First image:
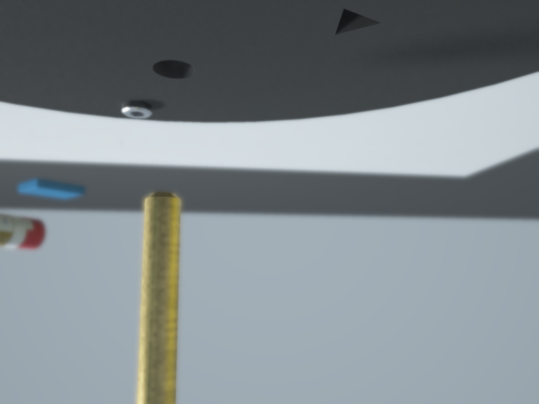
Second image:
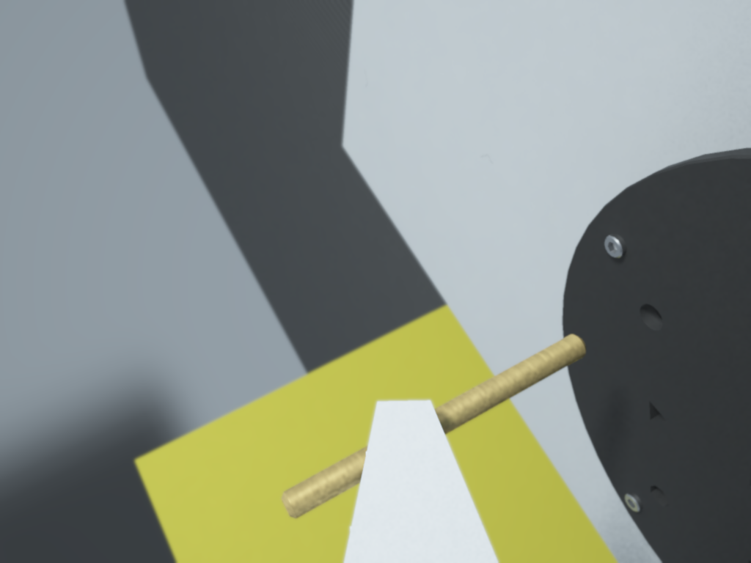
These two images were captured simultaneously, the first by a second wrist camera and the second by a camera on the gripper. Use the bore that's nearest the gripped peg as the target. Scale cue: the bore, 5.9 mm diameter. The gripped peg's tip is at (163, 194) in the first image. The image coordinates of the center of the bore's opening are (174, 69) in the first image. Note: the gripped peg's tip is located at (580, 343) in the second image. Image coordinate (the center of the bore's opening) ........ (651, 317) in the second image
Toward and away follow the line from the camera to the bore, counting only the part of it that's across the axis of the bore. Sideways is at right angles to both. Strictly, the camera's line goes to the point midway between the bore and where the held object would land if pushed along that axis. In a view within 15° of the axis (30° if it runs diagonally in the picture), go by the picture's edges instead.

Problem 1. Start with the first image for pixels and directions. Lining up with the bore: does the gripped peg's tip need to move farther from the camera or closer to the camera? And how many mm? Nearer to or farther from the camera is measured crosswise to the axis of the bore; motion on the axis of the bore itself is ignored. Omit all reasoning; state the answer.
2.1 mm closer
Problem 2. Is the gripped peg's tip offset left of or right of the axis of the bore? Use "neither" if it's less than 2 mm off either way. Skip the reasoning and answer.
neither
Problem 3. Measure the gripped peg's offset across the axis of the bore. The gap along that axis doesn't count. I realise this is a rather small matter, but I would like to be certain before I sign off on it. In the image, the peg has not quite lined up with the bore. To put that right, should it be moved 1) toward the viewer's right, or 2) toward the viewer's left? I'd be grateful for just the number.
1
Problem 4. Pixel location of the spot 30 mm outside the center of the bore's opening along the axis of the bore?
(167, 286)
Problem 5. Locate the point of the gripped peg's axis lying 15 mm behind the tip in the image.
(159, 305)
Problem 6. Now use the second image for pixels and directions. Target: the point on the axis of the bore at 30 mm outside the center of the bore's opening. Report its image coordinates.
(533, 383)
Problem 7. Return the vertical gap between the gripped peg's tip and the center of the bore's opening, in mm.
17.4
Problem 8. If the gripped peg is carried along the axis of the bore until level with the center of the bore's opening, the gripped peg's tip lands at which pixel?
(646, 306)
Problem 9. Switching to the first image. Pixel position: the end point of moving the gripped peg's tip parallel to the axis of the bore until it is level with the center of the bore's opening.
(167, 75)
